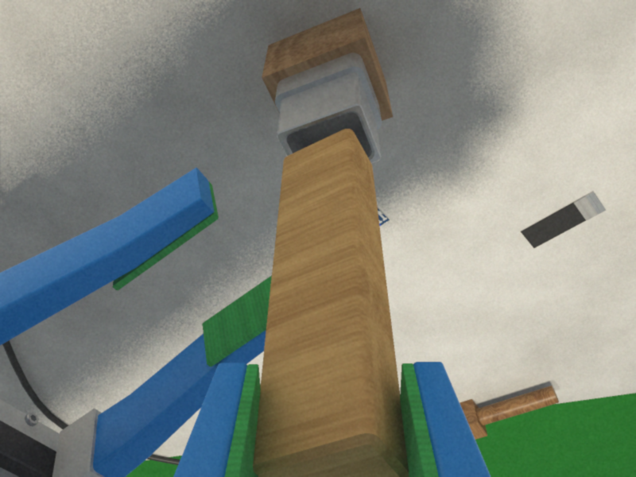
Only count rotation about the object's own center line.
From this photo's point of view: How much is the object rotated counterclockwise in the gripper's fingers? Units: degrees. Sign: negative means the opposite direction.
27

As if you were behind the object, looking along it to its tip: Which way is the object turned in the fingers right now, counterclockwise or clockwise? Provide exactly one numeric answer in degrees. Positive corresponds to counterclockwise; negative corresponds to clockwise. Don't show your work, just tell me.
27
